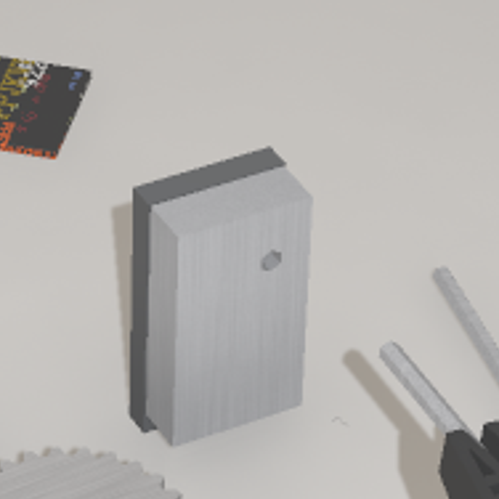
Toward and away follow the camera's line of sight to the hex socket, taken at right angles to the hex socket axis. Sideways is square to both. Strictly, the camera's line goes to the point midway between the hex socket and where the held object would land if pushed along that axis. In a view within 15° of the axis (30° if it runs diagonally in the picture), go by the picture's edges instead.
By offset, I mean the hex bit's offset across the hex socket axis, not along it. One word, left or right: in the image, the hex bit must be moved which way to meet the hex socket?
left

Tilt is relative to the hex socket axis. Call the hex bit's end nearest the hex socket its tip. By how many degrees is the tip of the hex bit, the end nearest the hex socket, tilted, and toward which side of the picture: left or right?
2° to the right
